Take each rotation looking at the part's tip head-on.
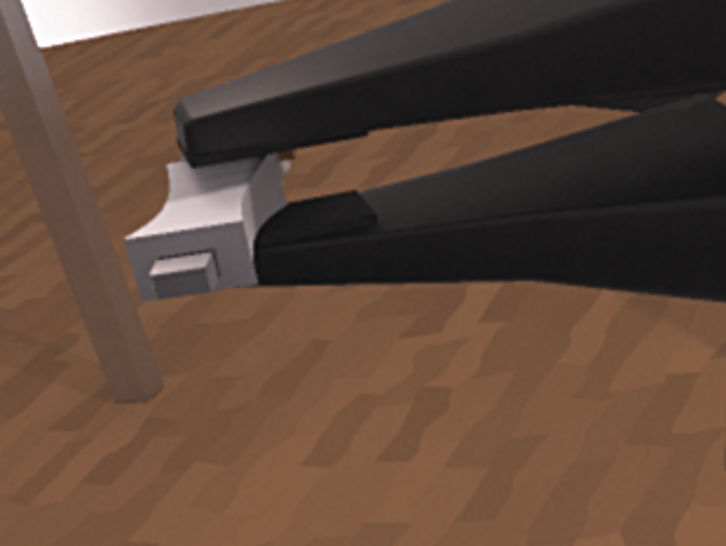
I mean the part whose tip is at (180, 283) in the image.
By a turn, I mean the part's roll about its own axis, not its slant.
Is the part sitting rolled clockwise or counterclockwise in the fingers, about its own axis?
counterclockwise
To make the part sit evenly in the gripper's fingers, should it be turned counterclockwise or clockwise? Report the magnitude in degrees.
clockwise, 6°
